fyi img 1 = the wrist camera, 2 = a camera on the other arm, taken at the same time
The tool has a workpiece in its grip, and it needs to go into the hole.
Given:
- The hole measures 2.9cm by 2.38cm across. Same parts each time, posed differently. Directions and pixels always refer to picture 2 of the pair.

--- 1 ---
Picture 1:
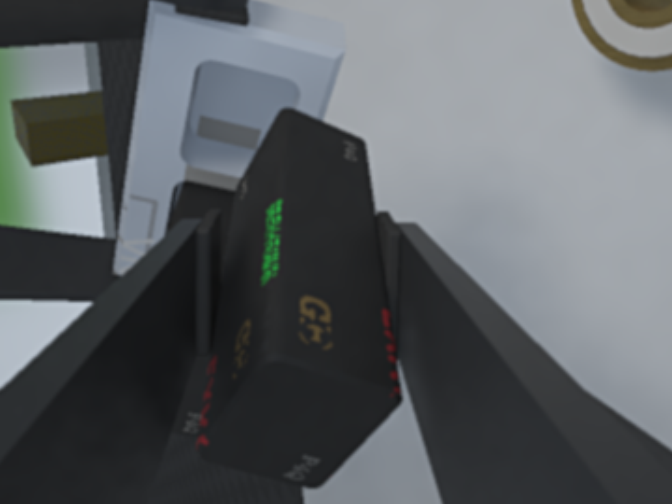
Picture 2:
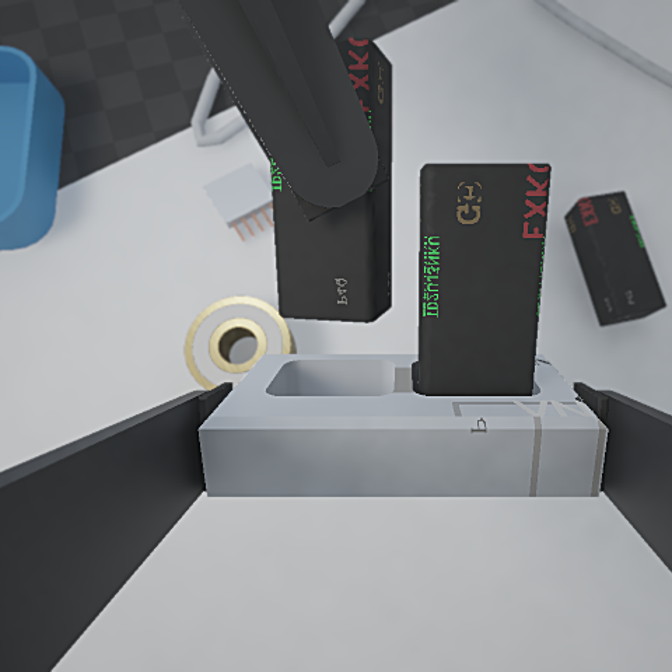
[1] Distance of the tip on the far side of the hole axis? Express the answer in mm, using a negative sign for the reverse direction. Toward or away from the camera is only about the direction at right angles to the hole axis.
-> +14.8
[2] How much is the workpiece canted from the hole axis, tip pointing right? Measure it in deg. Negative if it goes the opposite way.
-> -1
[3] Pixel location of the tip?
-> [337, 312]
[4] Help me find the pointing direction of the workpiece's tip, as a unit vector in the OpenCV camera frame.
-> [-0.01, 0.97, 0.25]

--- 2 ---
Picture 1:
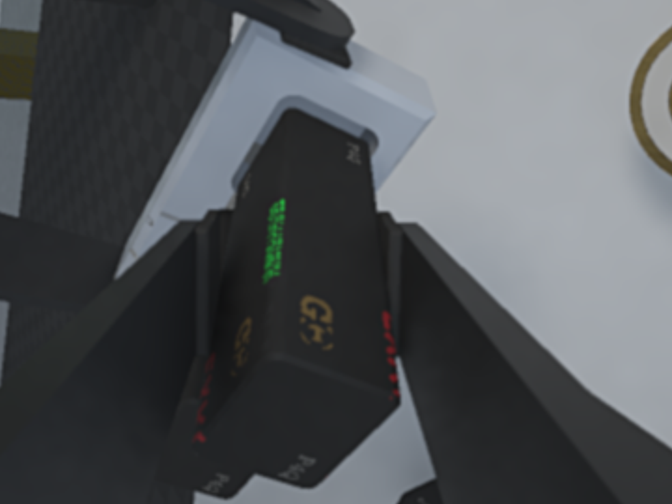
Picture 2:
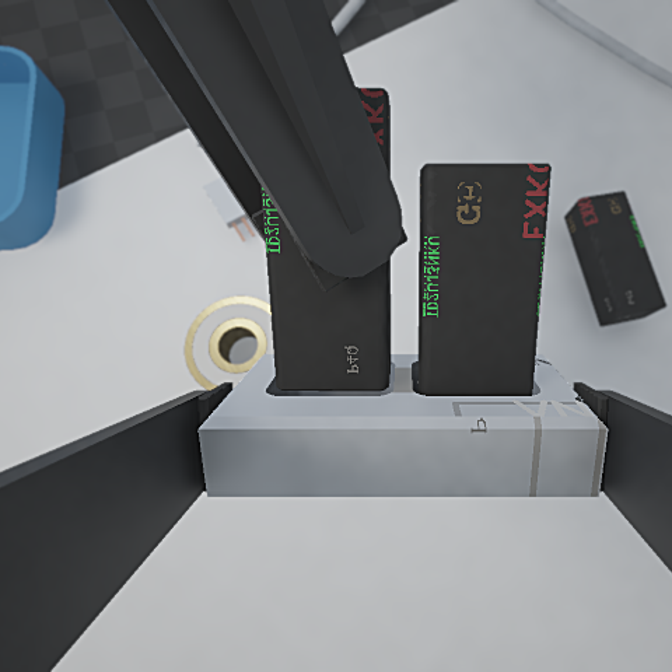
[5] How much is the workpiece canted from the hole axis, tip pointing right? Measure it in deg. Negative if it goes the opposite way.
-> 0
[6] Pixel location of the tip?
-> [337, 375]
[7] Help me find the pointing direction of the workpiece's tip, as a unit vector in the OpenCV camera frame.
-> [-0.01, 0.96, 0.29]
